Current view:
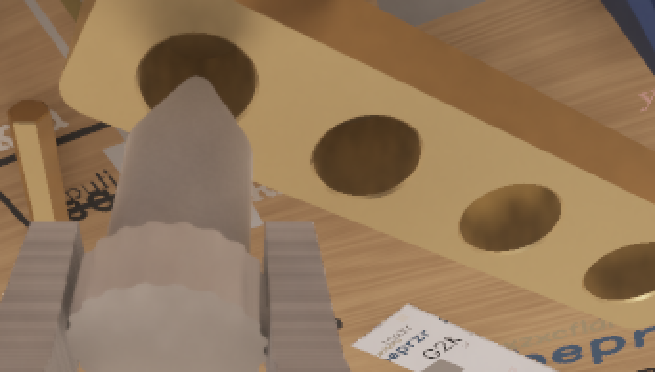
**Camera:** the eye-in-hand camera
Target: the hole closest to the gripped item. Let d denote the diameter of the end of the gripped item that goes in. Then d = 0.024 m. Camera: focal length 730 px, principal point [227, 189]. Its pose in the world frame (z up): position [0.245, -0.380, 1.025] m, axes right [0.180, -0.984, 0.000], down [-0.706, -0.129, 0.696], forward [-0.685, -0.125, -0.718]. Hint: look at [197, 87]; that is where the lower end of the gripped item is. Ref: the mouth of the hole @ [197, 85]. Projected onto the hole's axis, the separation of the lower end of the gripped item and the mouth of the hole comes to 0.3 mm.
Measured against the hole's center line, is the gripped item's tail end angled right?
No
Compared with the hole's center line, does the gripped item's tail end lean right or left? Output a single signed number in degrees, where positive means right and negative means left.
-2
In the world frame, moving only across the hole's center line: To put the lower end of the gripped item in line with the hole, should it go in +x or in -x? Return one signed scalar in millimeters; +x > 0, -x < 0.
0.3
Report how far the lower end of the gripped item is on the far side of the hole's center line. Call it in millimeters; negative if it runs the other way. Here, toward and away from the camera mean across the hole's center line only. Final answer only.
0.3
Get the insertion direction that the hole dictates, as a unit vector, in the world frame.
[0.00, 0.00, -1.00]
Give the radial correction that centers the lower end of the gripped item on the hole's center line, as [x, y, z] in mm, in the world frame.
[0.3, 0.1, 0.0]
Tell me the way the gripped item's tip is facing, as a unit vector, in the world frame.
[0.01, -0.04, -1.00]
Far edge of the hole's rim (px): [194, 131]
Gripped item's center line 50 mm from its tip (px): [175, 274]
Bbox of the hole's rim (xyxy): [138, 35, 255, 131]
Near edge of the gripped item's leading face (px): [197, 76]
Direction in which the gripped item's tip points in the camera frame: [0.04, -0.70, 0.72]
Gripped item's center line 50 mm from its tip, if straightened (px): [187, 274]
